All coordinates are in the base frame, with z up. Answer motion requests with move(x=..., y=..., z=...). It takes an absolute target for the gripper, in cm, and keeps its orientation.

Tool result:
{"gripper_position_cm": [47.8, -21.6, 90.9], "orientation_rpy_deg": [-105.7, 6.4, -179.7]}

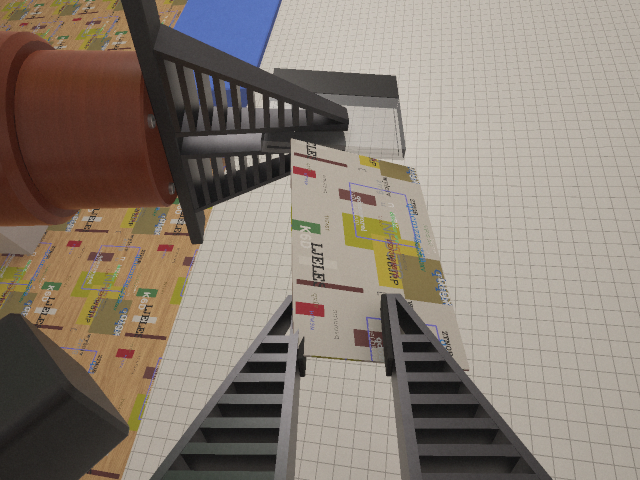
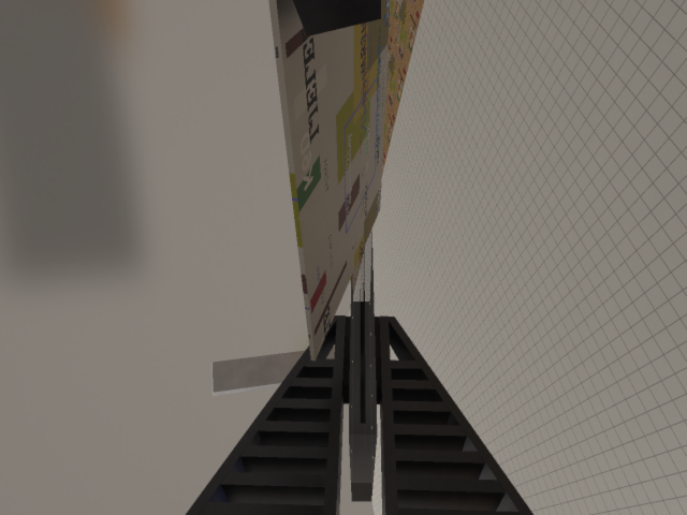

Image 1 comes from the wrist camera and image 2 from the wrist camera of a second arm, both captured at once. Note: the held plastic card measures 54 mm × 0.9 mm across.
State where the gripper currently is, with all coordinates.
[47.8, -21.6, 90.9]
